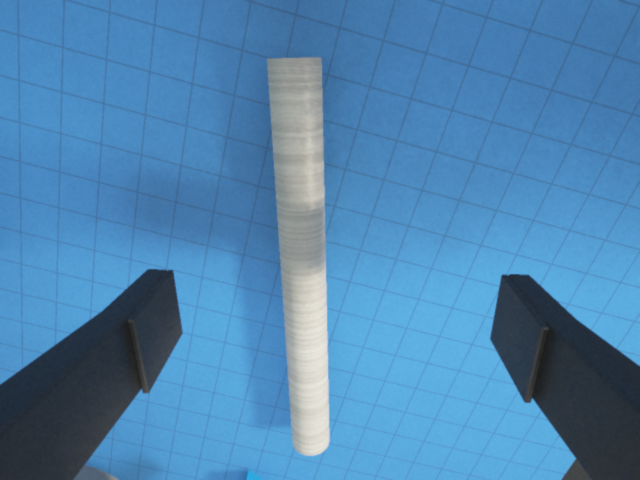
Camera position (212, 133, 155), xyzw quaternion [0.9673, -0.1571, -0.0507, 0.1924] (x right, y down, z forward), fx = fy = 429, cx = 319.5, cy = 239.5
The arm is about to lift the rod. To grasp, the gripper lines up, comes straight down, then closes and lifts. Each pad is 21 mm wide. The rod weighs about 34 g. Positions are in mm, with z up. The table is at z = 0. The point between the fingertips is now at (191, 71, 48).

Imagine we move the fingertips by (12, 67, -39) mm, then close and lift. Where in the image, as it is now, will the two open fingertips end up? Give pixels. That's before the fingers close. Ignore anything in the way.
(160, 53) and (452, 52)

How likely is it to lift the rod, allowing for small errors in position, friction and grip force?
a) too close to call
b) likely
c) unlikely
a

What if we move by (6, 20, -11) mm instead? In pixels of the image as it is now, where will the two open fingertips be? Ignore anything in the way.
(179, 220) and (489, 223)

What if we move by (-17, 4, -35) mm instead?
(165, 256) and (414, 259)

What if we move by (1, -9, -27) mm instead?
(218, 283) and (476, 286)

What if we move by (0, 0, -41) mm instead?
(215, 245) and (457, 248)
